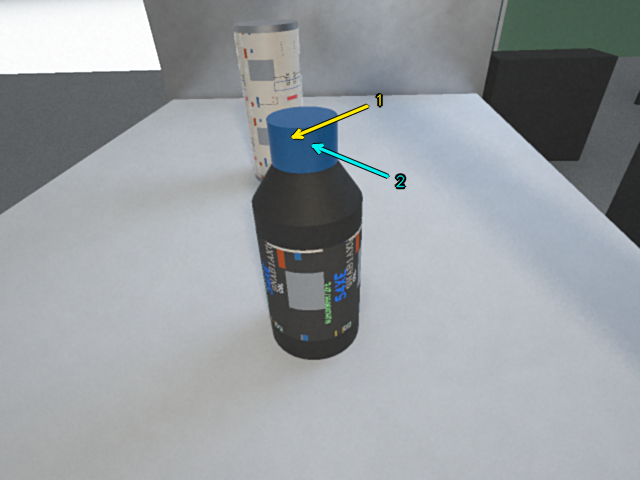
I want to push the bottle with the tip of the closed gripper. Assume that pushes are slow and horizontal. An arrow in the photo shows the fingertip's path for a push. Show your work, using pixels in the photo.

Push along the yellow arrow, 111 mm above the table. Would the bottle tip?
Center of mass: (310, 253)
Path: (367, 106) to (293, 136)
The push is 111 mm up, and the edge of the base is 24 mm past the center of mass.
Tipping takes table friction over about 0.2, and most tables have more.
Answer: Yes.
